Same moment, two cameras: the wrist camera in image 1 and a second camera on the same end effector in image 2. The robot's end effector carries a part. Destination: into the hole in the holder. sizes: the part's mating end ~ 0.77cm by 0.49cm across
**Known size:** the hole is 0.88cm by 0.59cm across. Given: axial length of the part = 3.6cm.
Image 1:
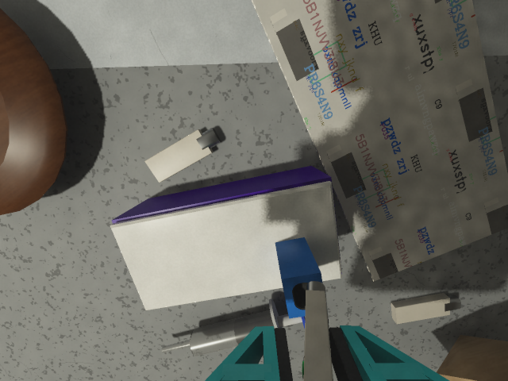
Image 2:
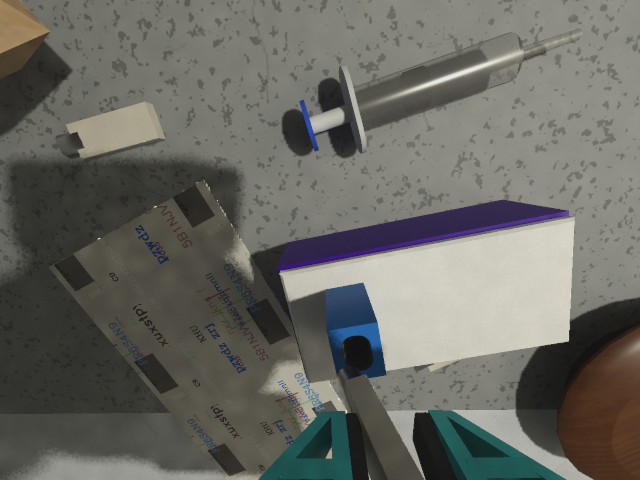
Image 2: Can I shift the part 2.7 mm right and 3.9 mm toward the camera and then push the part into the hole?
Not yet. Tilt the part's rear end 14 deg left, pivoting on its leading end. Twist it 3 deg counterclockwise, as seen from its rear end. Then make that move, and slide it straight in.
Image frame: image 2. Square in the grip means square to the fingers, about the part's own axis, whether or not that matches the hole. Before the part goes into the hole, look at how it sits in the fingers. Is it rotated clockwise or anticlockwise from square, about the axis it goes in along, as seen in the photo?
It's rotated anticlockwise from square.
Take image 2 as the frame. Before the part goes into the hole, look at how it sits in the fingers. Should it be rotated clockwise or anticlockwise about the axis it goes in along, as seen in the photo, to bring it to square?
It should be rotated clockwise.
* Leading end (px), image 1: (316, 292)
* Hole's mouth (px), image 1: (304, 296)
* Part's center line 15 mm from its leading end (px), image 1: (318, 348)
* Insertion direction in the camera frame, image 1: [0.01, -0.26, 0.96]
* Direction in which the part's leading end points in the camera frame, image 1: [0.25, -0.30, 0.92]
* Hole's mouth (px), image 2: (357, 353)
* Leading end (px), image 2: (348, 380)
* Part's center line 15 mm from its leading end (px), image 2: (379, 448)
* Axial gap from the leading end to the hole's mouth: 3.3 mm
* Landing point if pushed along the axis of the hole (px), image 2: (347, 369)
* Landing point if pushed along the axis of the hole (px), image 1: (313, 284)
